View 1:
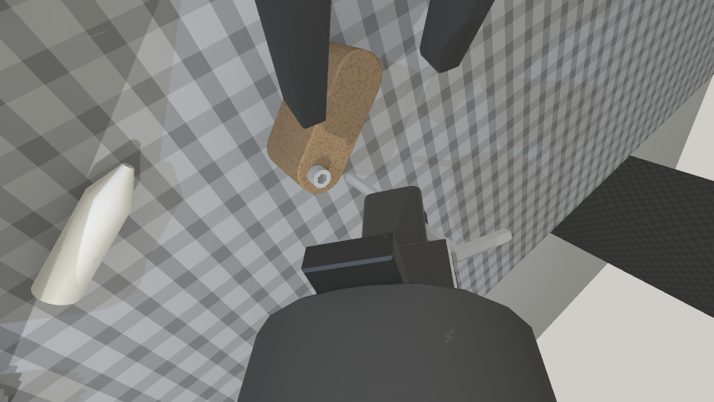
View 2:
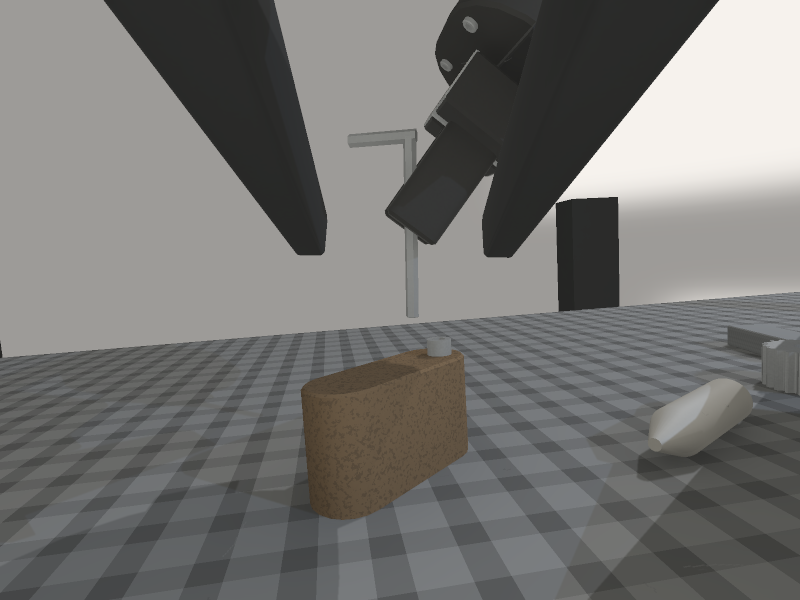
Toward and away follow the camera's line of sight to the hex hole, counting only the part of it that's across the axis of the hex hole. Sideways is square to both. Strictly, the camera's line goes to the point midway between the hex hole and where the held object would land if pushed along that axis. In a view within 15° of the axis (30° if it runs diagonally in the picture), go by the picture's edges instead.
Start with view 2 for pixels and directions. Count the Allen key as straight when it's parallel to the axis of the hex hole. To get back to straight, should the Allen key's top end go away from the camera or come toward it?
Away
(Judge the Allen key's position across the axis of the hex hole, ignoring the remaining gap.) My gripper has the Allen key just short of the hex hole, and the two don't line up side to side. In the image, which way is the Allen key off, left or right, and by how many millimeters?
Left, 9 mm
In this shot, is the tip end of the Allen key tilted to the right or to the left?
It's tilted to the left.
